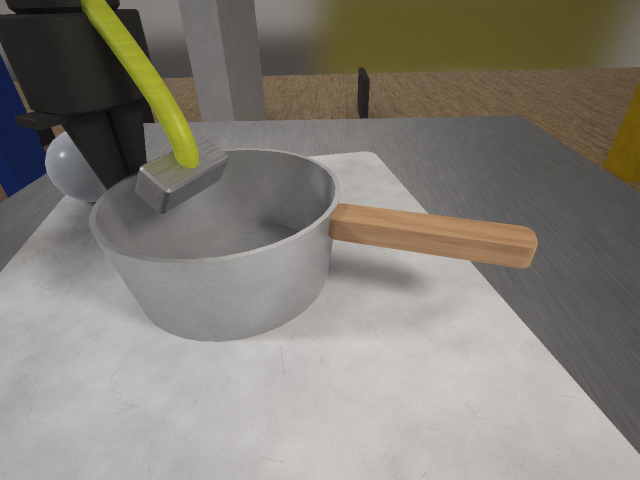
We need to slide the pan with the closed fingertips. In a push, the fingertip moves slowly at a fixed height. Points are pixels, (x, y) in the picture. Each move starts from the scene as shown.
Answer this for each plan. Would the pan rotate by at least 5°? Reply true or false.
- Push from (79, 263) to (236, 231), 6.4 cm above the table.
true
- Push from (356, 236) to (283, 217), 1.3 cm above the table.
true
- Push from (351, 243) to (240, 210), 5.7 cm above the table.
false
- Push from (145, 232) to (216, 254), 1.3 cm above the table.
false
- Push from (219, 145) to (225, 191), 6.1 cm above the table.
false
